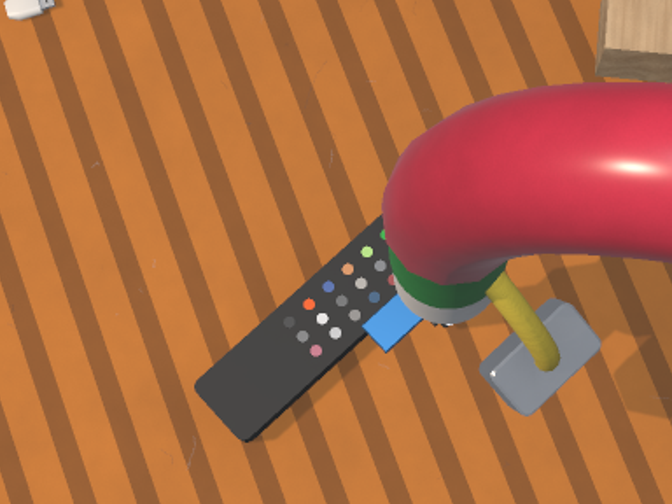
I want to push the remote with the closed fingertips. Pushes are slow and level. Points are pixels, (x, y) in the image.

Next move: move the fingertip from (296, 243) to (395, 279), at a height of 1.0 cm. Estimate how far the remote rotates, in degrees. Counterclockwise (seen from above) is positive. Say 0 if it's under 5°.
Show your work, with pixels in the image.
In the image, it goes mostly right.
The center of mass is at (328, 316).
The push's line passes above the center of mass.
Pushing right, above the center of mass, turns it clockwise.
Answer: -25
